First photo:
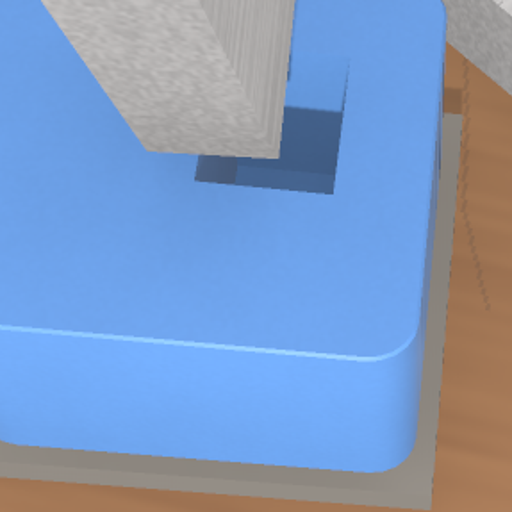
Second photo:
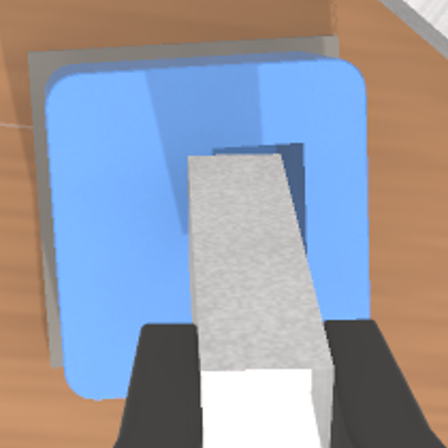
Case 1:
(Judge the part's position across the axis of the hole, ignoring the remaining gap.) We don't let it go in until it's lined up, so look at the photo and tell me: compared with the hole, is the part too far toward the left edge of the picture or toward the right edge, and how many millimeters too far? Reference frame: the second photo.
Toward the left edge, 5.2 mm
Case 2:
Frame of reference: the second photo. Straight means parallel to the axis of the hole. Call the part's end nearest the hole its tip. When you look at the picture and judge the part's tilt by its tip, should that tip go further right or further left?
The tip should go further left.
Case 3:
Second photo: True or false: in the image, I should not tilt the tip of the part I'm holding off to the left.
False
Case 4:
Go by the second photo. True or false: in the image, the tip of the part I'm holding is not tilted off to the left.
True
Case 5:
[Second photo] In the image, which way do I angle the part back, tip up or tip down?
Tip down
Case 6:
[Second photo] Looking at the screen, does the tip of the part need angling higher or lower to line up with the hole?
Lower
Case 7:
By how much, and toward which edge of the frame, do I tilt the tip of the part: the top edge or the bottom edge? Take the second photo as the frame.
15° toward the bottom edge
